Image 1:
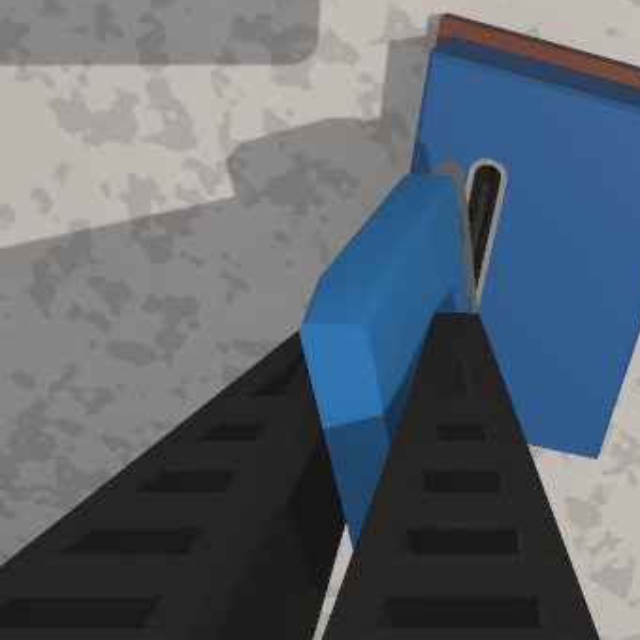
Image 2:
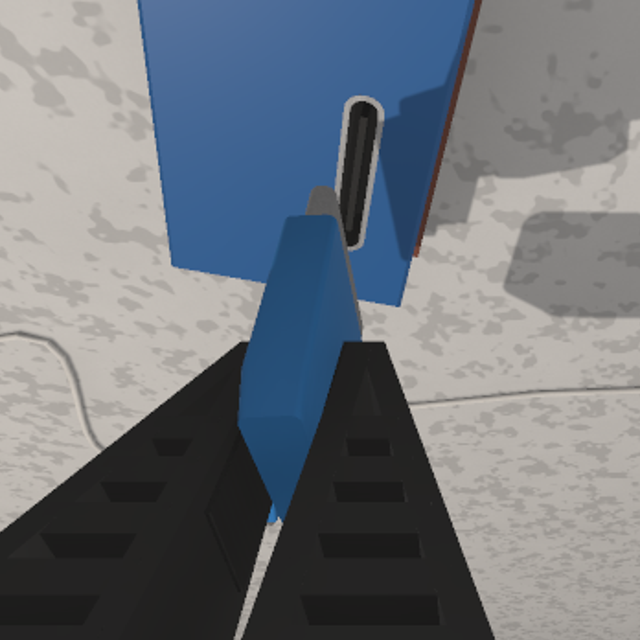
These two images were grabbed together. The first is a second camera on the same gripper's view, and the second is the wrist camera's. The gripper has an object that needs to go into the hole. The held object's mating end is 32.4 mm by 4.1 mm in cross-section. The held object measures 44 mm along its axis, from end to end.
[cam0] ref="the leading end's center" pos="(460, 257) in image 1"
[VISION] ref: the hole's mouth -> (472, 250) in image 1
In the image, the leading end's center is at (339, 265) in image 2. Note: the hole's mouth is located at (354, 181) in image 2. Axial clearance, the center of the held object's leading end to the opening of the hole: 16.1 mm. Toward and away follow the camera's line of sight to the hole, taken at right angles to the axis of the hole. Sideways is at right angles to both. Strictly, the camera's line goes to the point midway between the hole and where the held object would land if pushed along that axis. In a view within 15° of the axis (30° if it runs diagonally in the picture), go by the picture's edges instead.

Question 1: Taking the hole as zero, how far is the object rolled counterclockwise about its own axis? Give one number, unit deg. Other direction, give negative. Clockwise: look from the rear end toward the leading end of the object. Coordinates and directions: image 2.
15

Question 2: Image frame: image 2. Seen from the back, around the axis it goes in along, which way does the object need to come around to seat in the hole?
Clockwise

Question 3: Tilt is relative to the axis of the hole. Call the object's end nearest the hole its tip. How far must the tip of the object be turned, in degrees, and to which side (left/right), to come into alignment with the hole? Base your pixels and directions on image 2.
2 degrees, right

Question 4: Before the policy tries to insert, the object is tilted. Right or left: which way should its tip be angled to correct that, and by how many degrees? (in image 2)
Right, 2 degrees

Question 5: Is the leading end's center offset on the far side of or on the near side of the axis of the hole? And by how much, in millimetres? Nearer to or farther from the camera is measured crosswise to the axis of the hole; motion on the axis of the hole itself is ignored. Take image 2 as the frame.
5.7 mm to the far side

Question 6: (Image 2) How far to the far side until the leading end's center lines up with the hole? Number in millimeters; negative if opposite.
-5.7

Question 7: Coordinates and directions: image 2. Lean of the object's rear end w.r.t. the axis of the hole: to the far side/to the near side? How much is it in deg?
5 degrees to the near side

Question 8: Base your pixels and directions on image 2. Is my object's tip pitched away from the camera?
Yes.
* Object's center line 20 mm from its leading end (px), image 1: (424, 327)
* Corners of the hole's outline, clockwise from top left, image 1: (476, 163), (503, 170), (468, 329), (443, 323)
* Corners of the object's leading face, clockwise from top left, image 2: (308, 186), (335, 185), (364, 330), (342, 331)
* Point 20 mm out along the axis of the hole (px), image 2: (336, 257)
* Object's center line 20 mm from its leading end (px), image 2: (324, 352)
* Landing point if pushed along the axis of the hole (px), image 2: (353, 205)
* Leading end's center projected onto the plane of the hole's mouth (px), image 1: (476, 221)
